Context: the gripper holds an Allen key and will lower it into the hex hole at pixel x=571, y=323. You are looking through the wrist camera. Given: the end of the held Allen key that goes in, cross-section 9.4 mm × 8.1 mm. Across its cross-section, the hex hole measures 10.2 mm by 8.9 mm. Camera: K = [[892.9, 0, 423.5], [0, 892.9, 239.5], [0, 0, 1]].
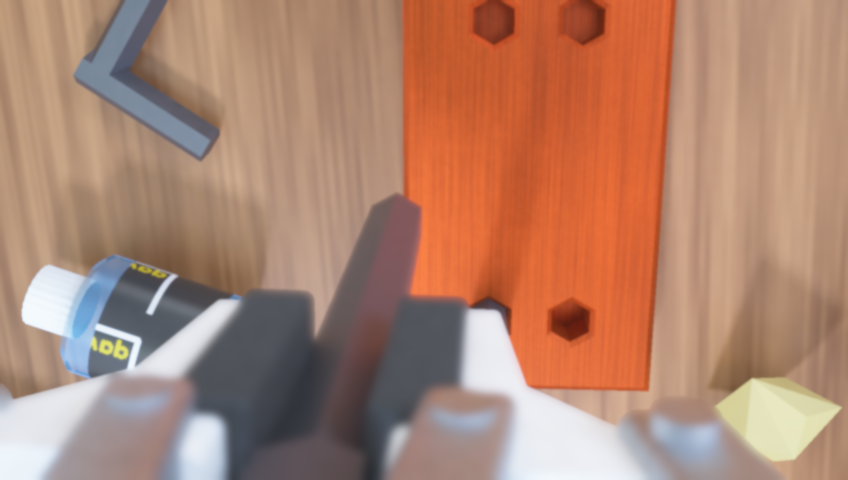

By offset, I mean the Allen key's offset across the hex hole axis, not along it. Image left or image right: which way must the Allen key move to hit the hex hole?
Image right
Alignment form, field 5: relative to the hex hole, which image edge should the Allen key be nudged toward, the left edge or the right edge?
Right edge
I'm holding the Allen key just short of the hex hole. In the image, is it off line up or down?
up
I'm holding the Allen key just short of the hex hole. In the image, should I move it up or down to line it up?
down
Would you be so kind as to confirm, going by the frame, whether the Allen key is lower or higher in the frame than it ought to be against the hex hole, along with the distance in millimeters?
Higher, 37 mm
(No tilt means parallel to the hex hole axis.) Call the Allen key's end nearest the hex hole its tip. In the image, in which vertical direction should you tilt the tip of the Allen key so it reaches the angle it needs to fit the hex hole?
Down
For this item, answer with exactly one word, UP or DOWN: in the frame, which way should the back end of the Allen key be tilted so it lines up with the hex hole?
UP
